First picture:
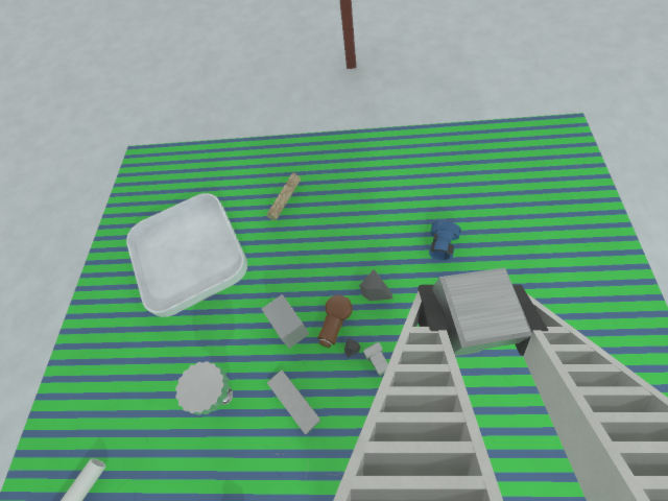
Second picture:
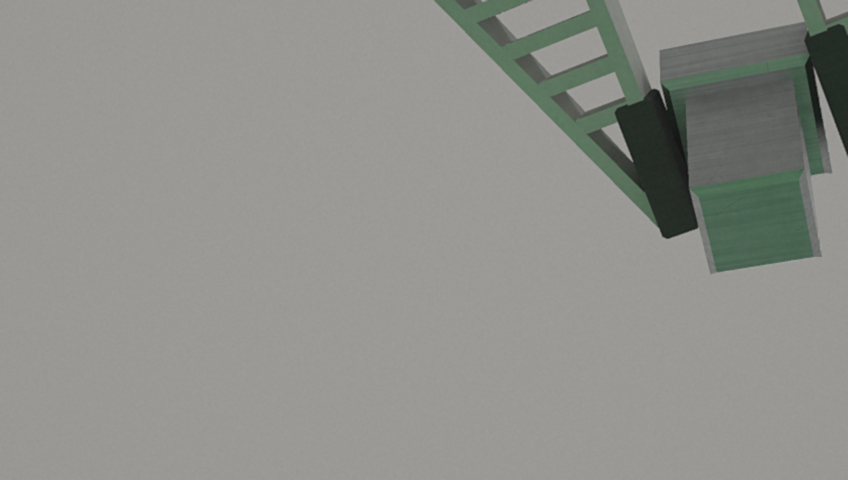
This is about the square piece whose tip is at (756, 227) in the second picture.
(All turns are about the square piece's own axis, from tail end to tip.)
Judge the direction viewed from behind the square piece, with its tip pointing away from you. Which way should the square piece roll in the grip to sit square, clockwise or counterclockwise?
Clockwise

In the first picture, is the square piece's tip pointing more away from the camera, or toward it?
Away

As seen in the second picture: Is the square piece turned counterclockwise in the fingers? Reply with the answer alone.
No

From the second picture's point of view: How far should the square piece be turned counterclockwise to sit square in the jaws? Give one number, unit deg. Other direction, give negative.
10

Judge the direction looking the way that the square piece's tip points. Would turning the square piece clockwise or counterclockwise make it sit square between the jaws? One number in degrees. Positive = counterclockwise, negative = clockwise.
-10
